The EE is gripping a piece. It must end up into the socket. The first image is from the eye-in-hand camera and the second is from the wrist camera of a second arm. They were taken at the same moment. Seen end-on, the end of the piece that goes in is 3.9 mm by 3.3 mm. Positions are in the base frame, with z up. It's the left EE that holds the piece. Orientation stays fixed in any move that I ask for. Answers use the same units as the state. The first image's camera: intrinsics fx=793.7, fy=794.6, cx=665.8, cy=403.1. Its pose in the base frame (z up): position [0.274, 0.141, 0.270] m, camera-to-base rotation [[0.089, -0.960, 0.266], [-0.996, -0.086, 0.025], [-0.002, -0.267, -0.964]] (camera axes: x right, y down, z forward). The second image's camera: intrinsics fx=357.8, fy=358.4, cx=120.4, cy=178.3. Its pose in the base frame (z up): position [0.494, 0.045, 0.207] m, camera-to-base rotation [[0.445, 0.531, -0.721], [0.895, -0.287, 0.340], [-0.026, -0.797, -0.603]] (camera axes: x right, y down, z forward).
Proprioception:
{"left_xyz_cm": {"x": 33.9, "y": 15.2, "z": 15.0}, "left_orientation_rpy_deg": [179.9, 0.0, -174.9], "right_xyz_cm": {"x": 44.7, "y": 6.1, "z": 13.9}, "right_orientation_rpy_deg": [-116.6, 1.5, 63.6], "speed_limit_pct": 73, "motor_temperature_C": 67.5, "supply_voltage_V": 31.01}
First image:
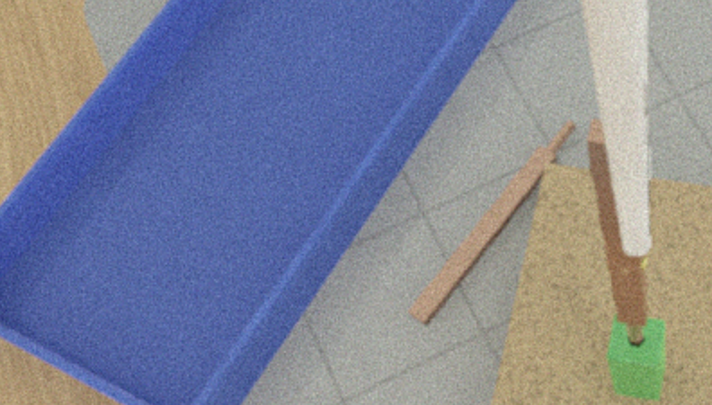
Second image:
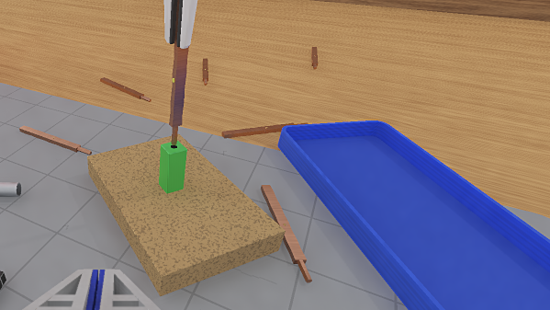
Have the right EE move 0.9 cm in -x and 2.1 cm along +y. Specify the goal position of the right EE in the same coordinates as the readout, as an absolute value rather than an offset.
{"x": 43.8, "y": 8.2, "z": 13.9}
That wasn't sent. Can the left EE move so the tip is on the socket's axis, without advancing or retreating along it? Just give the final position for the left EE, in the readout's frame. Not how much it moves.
{"x": 33.9, "y": 15.2, "z": 15.0}
